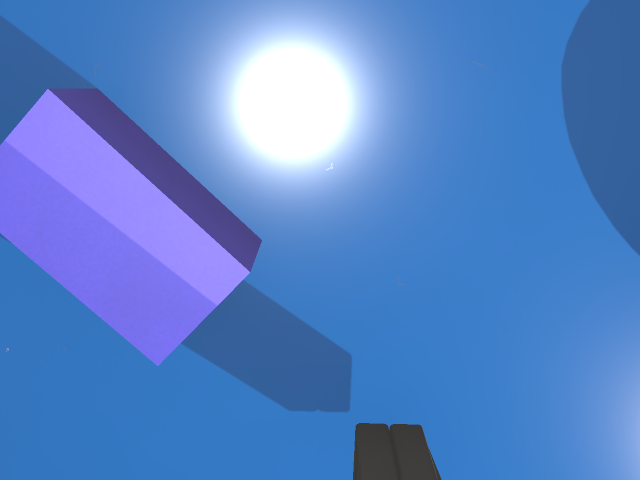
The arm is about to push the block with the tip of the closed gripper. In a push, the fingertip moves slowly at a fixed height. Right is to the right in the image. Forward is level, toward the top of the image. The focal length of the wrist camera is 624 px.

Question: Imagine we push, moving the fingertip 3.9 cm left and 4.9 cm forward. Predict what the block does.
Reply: It slides, and turns counterclockwise by about 10° (seen from above).
